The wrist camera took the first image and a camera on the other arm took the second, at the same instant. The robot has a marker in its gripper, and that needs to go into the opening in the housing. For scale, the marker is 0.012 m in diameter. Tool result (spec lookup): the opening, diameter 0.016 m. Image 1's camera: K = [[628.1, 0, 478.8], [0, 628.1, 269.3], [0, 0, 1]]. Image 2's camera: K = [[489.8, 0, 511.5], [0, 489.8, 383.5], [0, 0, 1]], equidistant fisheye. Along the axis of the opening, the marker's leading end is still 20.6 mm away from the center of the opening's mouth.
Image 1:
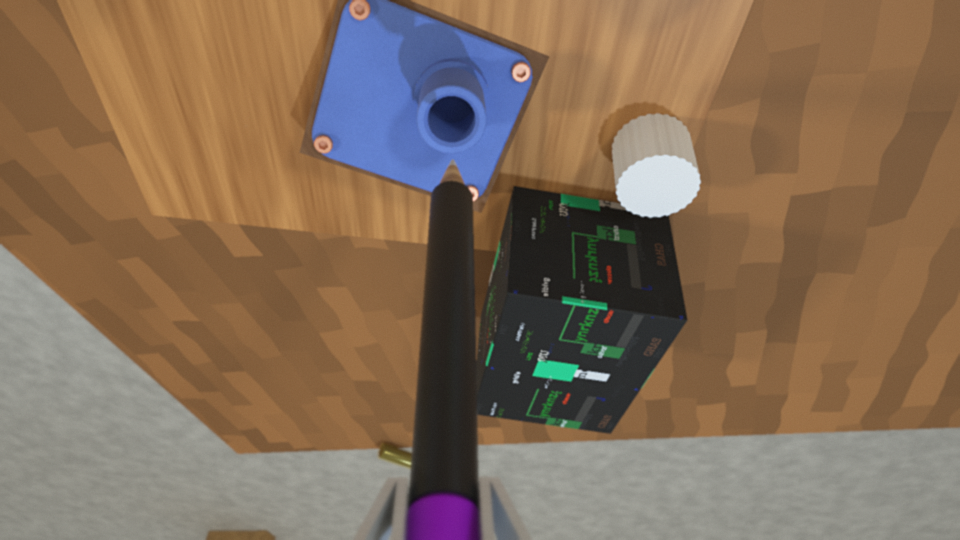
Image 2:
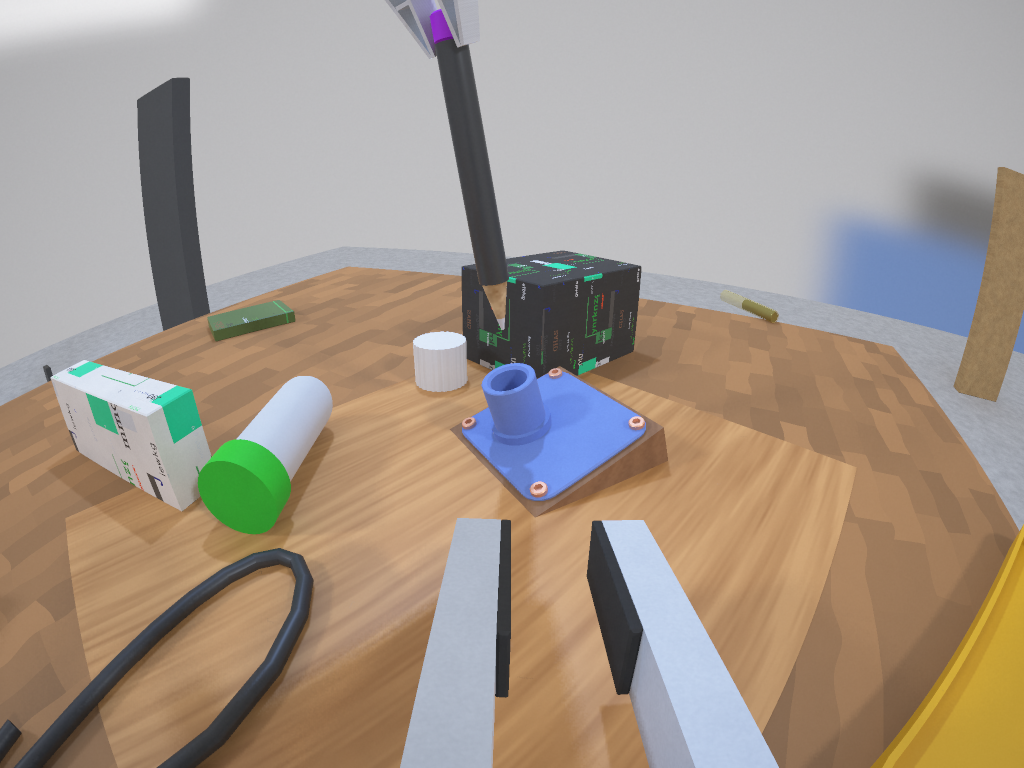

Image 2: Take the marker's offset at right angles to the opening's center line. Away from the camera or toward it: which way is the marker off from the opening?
away

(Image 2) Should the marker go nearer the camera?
Yes

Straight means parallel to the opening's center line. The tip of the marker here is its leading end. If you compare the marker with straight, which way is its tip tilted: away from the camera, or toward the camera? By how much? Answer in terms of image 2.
Toward the camera, 5 degrees

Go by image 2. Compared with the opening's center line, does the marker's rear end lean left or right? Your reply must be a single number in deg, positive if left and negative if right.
-6

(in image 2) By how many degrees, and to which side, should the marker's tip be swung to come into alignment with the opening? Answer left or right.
6 degrees, right
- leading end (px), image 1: (452, 161)
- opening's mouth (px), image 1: (451, 120)
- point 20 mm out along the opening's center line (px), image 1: (451, 143)
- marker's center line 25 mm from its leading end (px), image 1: (451, 207)
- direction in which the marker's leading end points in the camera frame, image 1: [-0.02, -0.64, 0.77]
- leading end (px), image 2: (502, 329)
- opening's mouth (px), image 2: (507, 378)
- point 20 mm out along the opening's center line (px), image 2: (495, 337)
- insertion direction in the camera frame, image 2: [0.24, 0.80, 0.54]
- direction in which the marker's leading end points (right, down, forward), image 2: [0.16, 0.87, 0.47]
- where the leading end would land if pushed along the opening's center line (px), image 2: (514, 370)
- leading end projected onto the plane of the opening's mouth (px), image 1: (453, 137)
